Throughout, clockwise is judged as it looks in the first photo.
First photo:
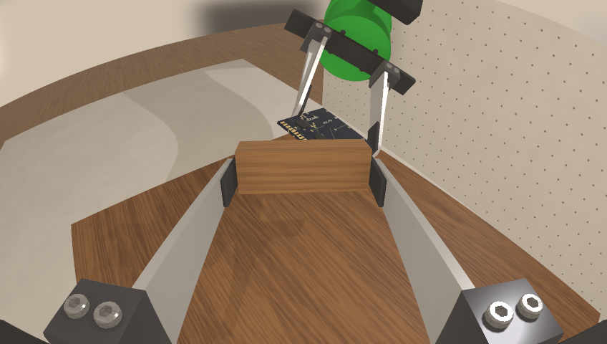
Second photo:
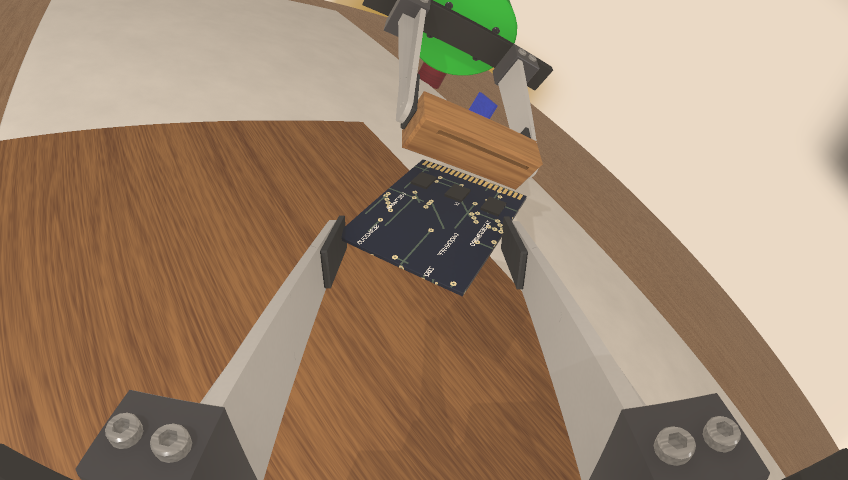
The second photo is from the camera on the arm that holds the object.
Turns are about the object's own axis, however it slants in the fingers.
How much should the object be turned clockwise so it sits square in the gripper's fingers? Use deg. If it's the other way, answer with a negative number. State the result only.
3

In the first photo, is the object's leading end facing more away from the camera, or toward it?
Toward

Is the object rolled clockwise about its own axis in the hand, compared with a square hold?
No
